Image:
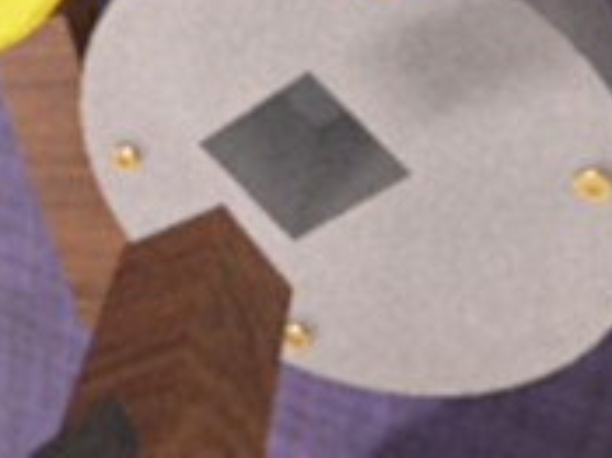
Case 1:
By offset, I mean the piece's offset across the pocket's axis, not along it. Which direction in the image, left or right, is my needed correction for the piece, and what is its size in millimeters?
Right, 10.1 mm
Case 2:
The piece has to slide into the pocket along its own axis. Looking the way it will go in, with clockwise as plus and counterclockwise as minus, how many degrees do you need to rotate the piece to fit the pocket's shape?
-7°
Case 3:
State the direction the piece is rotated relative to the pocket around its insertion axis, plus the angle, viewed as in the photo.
clockwise, 7°
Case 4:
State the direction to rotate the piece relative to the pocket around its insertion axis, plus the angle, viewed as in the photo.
counterclockwise, 7°
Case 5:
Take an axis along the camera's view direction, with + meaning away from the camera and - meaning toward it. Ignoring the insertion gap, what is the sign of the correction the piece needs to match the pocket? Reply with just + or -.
-
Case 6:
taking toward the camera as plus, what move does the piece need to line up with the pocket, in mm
+3.7 mm
